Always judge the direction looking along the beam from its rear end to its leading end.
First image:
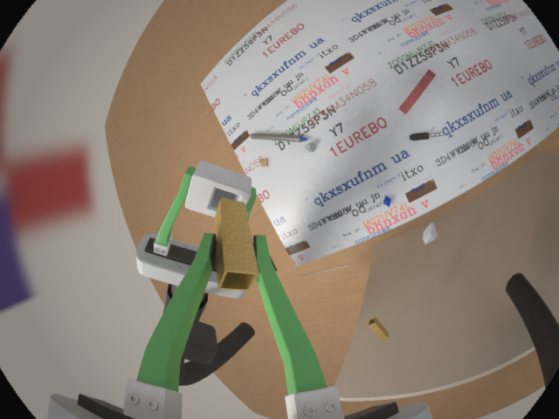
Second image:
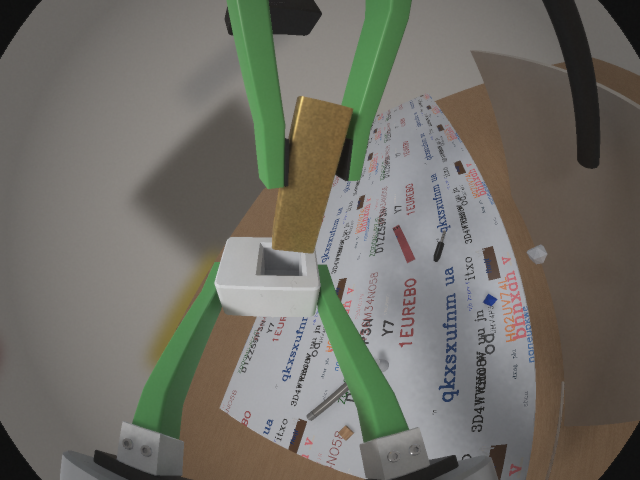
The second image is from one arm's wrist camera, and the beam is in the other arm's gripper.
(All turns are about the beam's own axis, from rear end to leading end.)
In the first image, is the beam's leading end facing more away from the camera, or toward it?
away
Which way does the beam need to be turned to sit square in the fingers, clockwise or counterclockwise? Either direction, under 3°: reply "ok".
counterclockwise
